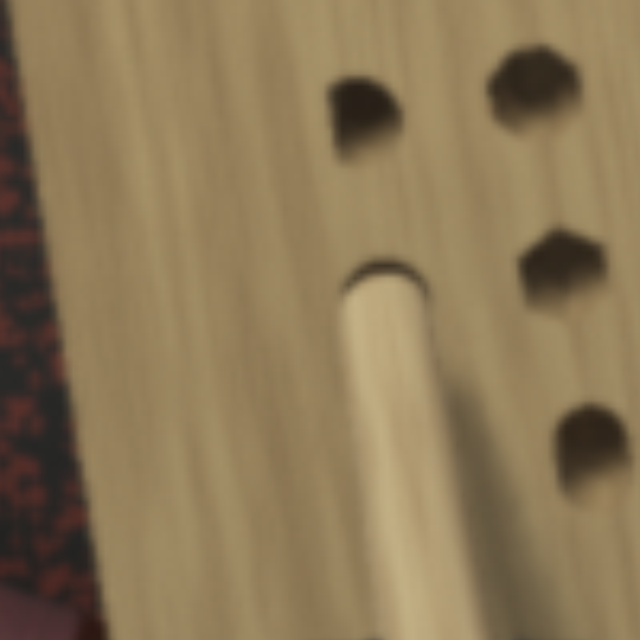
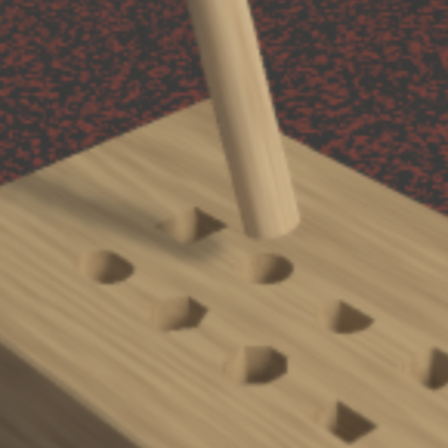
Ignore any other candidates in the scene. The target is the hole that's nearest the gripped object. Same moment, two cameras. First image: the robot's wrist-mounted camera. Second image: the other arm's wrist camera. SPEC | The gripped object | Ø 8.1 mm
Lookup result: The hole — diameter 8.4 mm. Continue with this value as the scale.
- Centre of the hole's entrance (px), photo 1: (386, 304)
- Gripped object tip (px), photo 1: (384, 317)
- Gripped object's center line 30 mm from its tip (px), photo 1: (422, 549)
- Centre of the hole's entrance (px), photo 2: (264, 268)
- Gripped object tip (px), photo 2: (272, 224)
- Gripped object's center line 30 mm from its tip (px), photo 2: (224, 33)
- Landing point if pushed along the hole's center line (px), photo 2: (274, 277)
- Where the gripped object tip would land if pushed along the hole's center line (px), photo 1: (386, 276)
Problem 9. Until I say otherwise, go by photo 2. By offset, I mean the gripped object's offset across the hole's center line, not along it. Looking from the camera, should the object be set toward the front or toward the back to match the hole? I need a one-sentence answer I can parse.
It should be set toward the back.
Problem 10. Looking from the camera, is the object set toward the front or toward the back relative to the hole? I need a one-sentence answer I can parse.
It is set toward the front.
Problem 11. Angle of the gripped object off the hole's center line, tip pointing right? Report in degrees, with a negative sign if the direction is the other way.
11
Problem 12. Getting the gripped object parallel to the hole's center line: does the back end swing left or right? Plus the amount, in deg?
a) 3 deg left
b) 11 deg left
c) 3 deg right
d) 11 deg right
d
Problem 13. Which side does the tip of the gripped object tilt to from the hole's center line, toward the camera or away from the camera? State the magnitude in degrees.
Toward, 4 deg
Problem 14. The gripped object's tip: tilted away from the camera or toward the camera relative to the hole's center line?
Toward
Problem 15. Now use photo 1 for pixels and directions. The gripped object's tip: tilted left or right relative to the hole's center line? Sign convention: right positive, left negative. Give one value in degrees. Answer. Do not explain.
-8
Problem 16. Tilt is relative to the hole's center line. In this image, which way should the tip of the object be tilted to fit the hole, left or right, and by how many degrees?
Right, 8 degrees
